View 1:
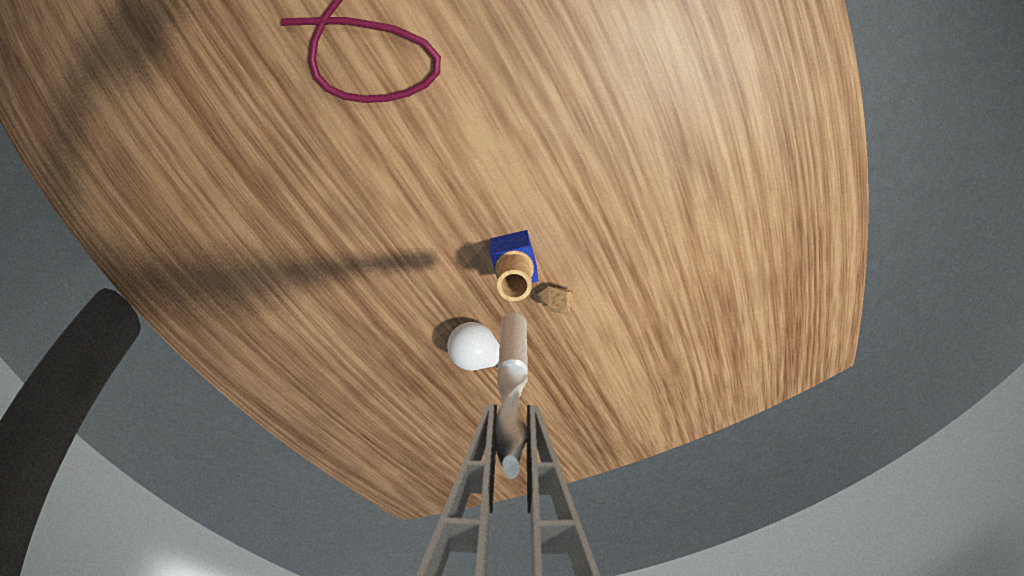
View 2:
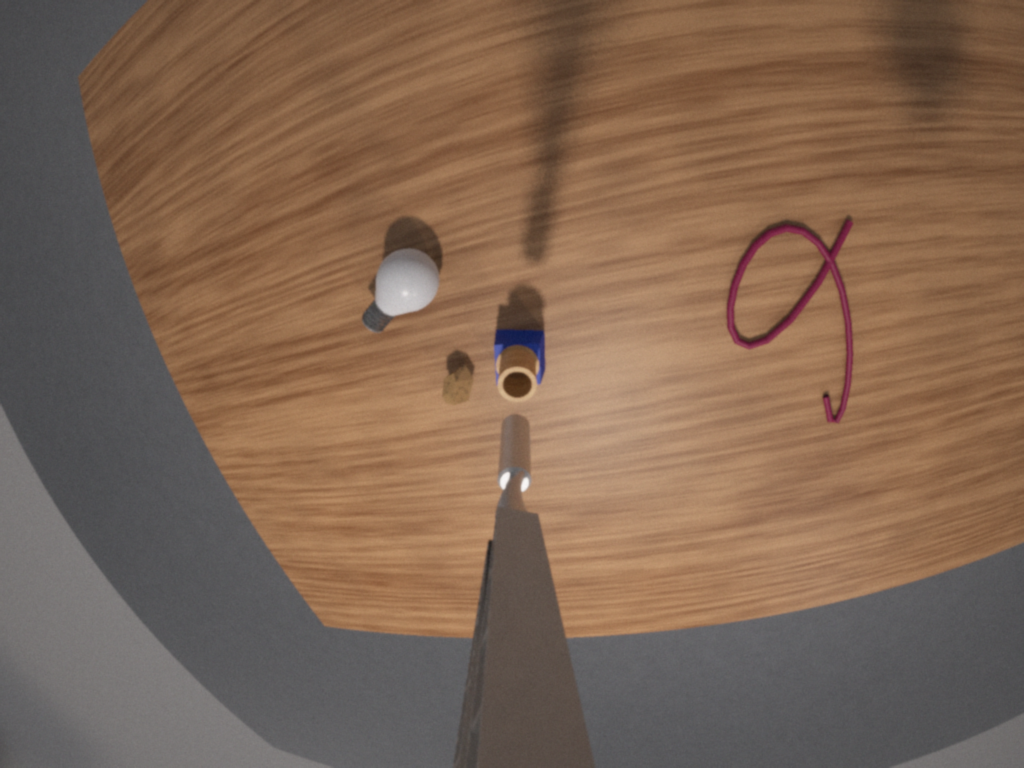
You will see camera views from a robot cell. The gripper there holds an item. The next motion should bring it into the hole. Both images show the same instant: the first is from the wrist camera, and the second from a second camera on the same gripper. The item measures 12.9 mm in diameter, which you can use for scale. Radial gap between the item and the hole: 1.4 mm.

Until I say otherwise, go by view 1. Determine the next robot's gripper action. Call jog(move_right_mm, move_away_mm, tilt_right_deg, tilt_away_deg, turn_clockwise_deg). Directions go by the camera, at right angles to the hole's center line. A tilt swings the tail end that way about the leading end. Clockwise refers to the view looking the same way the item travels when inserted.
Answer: jog(0.0, -0.4, 0, 0, 0)
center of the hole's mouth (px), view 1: [514, 285]
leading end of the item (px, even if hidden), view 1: [513, 322]
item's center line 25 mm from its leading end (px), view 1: [513, 350]
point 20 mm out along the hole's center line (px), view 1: [514, 301]
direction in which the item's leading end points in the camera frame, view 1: [0.01, -0.45, 0.89]
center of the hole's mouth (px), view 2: [517, 384]
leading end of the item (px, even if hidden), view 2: [515, 425]
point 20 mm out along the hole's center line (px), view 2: [516, 402]
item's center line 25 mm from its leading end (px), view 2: [515, 456]
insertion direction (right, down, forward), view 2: [0.02, -0.44, 0.90]
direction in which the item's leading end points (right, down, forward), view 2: [0.02, -0.44, 0.90]
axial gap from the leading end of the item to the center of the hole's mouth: 41.2 mm
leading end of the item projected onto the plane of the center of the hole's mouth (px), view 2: [516, 384]
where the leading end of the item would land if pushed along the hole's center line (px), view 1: [514, 286]
